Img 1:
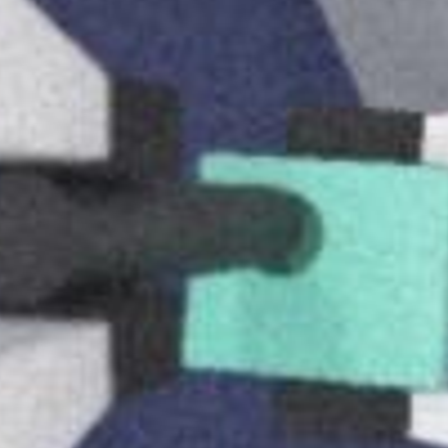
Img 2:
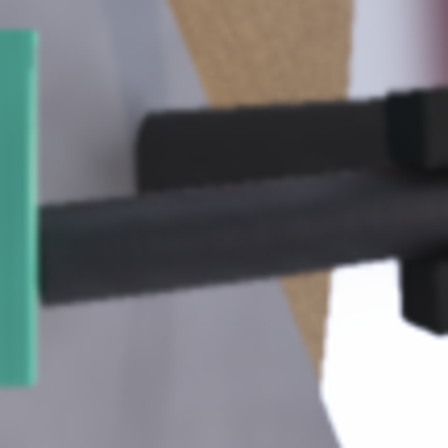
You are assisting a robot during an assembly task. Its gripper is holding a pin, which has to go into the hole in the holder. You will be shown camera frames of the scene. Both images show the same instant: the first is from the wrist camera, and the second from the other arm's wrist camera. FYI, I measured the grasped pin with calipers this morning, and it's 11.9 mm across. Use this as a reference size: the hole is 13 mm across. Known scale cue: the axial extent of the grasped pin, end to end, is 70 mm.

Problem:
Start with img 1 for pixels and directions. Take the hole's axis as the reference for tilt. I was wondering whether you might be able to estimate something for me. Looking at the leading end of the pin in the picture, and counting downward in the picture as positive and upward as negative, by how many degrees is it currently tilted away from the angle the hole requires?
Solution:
-6°

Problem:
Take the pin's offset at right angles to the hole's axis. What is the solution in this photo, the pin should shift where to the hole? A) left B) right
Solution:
B

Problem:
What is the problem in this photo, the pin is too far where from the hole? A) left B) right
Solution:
A

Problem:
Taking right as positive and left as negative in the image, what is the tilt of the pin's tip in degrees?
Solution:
4°

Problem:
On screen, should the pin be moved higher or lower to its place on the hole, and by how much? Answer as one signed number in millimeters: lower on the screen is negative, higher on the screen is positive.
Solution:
-1 mm

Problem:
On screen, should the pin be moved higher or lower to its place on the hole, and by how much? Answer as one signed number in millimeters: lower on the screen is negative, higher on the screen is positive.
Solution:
-1 mm
